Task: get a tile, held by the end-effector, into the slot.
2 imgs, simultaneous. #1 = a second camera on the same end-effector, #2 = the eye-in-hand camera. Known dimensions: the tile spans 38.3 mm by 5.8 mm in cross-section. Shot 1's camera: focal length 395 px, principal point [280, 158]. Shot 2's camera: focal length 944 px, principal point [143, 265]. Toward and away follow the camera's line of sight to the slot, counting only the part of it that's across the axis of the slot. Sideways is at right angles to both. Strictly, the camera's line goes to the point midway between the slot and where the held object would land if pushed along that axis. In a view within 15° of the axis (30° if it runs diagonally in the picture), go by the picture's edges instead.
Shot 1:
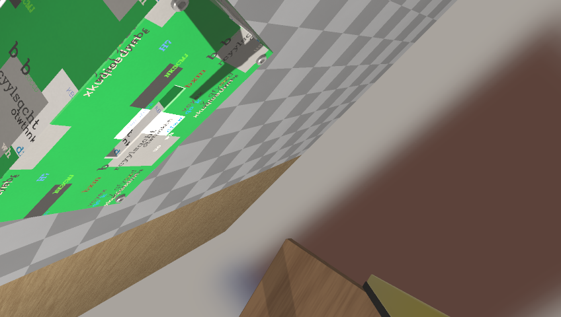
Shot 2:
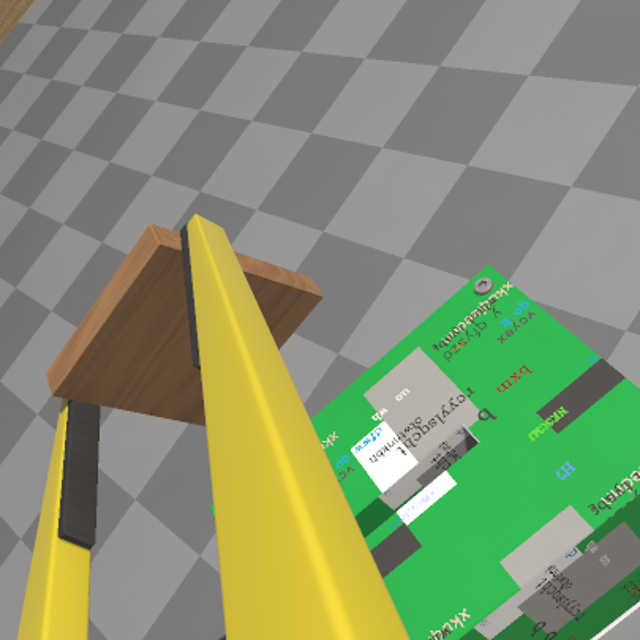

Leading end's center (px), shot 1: [257, 288]
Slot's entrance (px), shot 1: [144, 123]
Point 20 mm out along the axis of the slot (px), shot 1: [175, 164]
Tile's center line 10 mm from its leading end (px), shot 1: [282, 307]
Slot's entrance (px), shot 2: [409, 483]
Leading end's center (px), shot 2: [261, 355]
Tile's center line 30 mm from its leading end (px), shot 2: [142, 324]
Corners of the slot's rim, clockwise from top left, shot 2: [344, 523], [461, 424], [477, 442], [357, 542]
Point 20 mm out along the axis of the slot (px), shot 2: [371, 449]
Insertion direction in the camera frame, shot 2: [0.62, 0.54, 0.57]
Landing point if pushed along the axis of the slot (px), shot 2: [422, 499]
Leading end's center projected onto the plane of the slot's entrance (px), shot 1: [134, 122]
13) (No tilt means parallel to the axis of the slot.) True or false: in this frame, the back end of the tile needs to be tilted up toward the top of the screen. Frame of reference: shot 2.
True
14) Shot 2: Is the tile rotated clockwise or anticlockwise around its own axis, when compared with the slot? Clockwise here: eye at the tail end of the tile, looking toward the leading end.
Clockwise
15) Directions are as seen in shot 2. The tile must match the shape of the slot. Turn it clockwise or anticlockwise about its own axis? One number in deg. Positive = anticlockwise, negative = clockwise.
8
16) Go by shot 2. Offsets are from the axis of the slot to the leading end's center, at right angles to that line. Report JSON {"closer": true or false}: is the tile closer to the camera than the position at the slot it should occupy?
{"closer": true}
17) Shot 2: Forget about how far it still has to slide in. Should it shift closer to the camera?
No
